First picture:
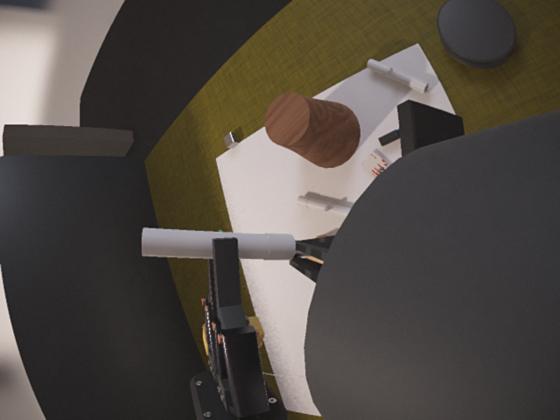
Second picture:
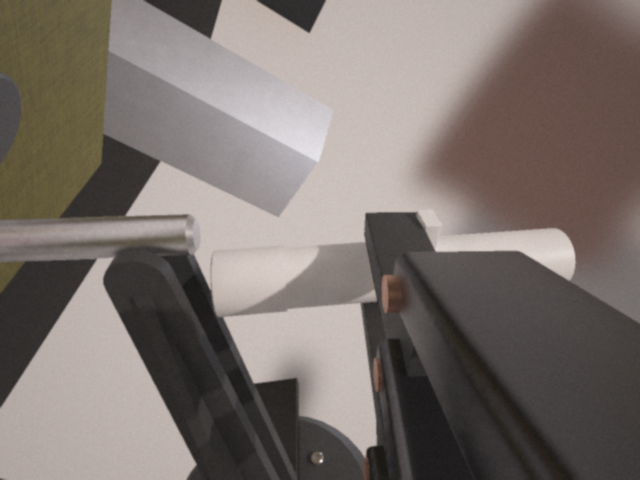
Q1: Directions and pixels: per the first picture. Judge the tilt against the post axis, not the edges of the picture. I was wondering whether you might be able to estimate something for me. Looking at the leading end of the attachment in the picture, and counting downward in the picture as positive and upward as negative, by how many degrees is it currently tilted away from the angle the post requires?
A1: +3°
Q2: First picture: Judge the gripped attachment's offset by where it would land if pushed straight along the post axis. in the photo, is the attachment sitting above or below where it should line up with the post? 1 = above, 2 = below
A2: 1
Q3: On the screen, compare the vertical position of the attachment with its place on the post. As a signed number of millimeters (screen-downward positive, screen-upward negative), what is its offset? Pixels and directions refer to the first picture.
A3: -2.9 mm
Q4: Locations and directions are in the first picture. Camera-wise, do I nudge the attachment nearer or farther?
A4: farther
